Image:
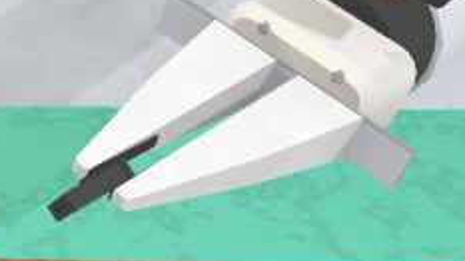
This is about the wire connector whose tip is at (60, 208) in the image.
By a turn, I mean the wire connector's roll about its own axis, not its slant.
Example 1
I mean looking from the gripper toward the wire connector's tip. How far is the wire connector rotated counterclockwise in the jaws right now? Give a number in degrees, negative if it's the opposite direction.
25
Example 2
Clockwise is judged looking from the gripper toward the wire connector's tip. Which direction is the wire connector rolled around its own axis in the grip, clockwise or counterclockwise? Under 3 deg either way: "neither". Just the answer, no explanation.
counterclockwise
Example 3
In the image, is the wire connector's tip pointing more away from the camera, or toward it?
toward
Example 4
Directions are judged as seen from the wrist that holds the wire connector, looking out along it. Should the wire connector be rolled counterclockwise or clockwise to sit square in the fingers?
clockwise
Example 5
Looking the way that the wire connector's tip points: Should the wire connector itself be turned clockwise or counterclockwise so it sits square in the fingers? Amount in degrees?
clockwise, 25 deg
